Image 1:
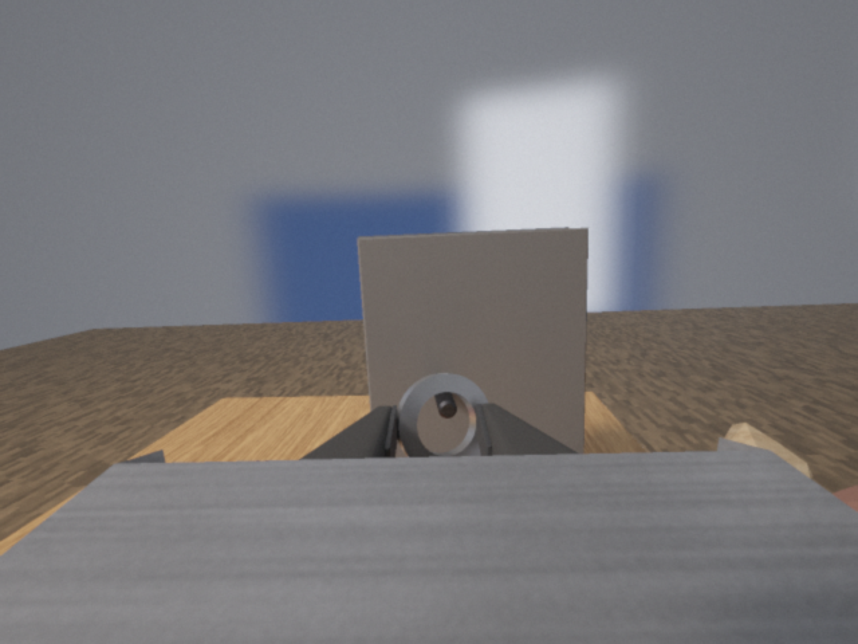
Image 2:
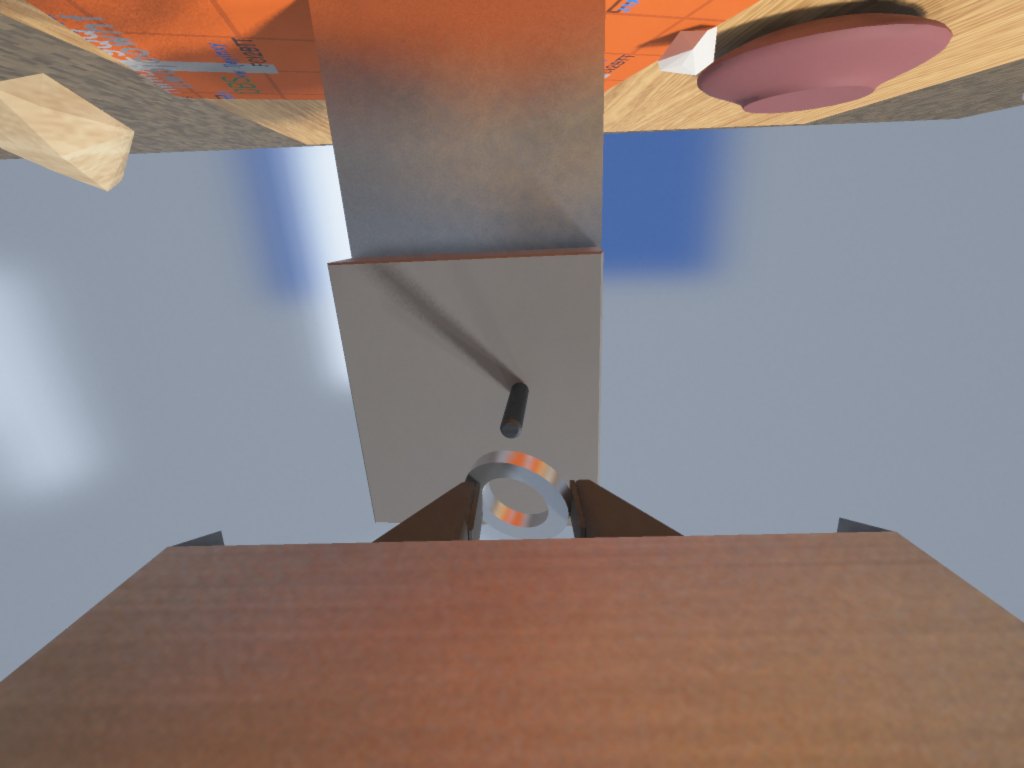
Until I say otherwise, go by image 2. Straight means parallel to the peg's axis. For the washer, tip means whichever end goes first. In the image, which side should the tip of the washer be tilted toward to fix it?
Left
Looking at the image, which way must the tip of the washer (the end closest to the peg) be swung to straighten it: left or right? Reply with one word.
left
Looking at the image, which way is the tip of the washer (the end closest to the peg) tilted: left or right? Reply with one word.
right
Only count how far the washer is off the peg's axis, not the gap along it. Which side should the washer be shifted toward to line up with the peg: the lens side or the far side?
the lens side
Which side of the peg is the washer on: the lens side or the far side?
the far side
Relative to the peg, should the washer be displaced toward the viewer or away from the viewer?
Toward the viewer
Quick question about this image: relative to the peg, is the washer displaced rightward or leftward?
It's displaced rightward.
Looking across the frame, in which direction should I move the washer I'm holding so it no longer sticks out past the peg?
To the left.
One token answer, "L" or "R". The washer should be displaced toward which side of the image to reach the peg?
L
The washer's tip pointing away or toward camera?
toward
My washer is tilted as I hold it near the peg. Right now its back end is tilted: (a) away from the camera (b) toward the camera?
a
